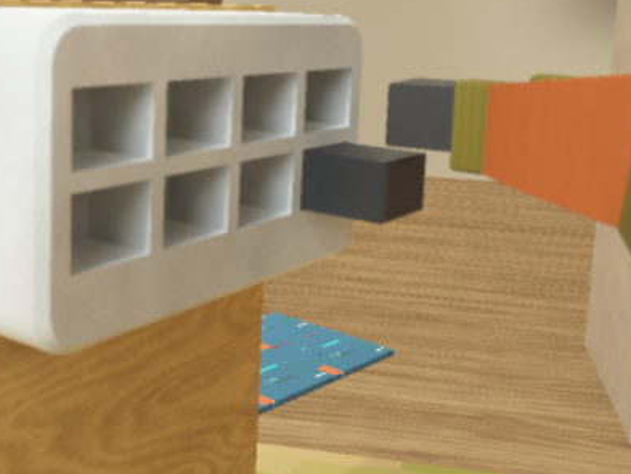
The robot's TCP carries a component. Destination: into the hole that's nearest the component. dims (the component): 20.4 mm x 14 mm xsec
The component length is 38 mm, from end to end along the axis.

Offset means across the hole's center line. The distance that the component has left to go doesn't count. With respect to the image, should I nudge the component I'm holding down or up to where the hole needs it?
up
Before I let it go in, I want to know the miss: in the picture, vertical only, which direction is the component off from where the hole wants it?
Down
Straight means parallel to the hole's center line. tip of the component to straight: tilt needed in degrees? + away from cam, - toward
+10°
